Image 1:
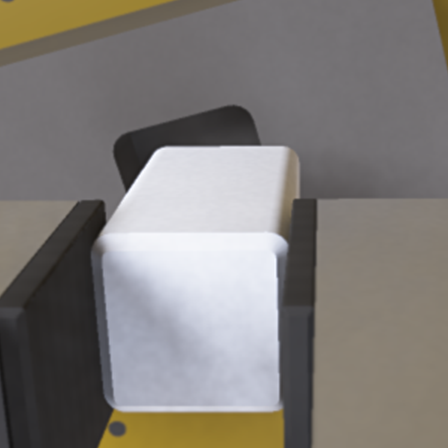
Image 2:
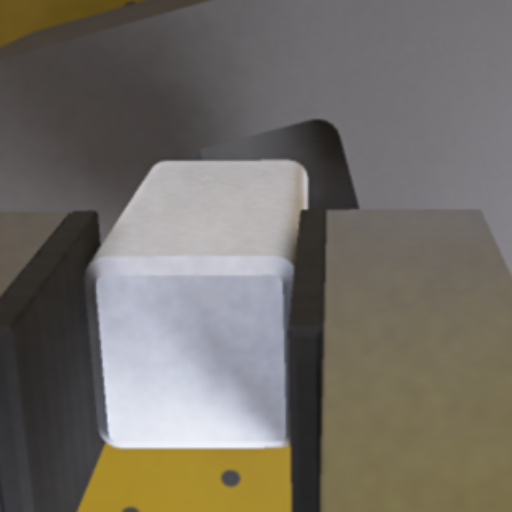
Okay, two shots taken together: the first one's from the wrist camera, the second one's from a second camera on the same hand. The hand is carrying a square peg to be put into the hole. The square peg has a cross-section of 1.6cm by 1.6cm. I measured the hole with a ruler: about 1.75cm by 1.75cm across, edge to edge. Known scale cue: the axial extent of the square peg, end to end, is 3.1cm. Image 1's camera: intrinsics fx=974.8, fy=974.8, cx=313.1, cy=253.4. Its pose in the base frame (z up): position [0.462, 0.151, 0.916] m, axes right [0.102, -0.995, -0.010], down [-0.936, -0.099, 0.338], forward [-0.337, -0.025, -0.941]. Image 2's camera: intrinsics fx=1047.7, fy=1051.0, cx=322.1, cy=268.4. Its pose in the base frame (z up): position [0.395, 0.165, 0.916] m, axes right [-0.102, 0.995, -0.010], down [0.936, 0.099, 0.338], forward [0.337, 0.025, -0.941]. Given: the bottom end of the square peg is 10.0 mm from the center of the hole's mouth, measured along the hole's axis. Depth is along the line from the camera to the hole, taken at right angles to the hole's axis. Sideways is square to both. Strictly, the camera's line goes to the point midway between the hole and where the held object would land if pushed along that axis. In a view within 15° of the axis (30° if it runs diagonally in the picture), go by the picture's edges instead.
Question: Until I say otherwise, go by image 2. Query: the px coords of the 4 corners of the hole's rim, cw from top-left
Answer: (181, 154), (334, 113), (373, 260), (227, 296)
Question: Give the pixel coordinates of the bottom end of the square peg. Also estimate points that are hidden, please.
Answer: (231, 233)
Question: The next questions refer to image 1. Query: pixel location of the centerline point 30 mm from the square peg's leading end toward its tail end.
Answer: (195, 323)
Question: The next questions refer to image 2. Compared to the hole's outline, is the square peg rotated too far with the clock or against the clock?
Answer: with
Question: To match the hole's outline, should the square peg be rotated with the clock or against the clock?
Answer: against
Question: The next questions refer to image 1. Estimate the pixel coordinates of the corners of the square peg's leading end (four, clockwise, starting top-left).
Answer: (162, 154), (289, 153), (291, 272), (170, 272)
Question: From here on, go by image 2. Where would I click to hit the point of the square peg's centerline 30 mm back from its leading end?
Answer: (195, 353)
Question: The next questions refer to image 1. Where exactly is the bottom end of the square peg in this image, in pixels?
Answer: (228, 214)
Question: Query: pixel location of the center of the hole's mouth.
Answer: (199, 188)
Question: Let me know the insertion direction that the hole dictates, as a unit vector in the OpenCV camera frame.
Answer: [0.01, -0.34, 0.94]
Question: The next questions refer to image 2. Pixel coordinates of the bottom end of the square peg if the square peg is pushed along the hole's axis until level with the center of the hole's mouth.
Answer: (239, 206)
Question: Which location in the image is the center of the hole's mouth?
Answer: (279, 207)
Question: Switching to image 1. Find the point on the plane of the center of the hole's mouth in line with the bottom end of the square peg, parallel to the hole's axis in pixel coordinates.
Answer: (236, 189)
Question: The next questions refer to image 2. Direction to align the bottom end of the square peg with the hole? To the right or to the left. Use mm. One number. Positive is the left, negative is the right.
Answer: -4.4
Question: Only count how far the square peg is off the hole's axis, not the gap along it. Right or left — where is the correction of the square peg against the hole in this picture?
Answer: Right
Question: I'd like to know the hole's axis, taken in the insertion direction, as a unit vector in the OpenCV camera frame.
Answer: [0.01, -0.34, 0.94]
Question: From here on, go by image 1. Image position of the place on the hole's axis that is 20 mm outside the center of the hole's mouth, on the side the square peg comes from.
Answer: (175, 241)
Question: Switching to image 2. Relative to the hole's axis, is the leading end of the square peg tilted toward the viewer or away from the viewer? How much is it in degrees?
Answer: 0°
